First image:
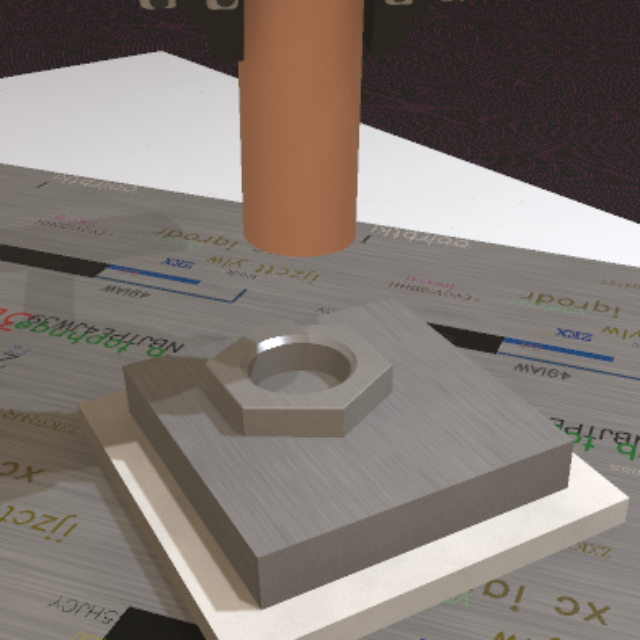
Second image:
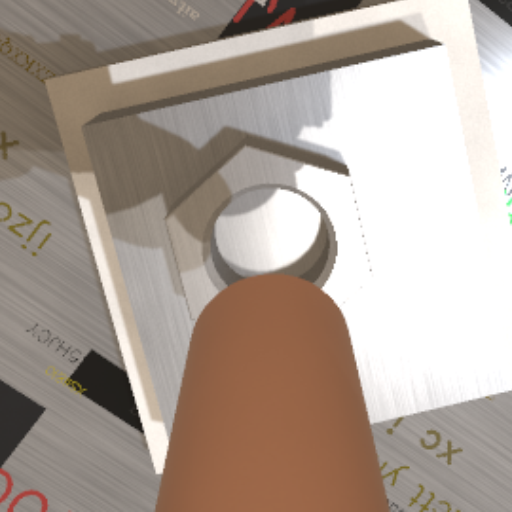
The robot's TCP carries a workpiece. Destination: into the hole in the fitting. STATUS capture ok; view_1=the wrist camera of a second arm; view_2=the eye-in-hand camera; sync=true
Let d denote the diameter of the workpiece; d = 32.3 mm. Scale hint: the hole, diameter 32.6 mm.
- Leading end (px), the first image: (300, 233)
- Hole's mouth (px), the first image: (299, 362)
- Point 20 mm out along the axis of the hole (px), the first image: (296, 306)
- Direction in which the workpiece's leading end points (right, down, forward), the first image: [-0.08, 0.84, 0.53]
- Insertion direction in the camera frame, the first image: [-0.04, 0.84, 0.53]
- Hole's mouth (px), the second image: (270, 248)
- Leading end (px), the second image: (270, 349)
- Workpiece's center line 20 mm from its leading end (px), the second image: (271, 418)
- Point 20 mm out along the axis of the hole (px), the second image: (267, 283)
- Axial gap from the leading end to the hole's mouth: 44.7 mm
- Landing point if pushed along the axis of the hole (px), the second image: (275, 254)
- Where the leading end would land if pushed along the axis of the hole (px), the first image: (305, 364)
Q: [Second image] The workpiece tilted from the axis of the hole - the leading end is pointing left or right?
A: Left
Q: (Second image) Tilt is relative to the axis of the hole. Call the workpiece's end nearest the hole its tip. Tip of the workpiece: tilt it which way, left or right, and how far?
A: 2° to the right
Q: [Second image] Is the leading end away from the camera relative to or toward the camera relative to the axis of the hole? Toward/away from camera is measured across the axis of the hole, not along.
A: Away
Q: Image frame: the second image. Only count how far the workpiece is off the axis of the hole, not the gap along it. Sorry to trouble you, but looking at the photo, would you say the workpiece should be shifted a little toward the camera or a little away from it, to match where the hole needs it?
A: toward
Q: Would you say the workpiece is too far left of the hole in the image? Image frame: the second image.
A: No
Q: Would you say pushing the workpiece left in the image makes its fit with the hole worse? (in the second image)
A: No
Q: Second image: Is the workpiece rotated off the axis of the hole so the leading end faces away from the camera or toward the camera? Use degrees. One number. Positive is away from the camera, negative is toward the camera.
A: -1
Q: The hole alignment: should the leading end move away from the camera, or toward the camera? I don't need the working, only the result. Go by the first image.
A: Away
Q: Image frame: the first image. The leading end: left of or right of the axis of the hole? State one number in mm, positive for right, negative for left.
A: 1.8
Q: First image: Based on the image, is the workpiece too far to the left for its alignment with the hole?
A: No
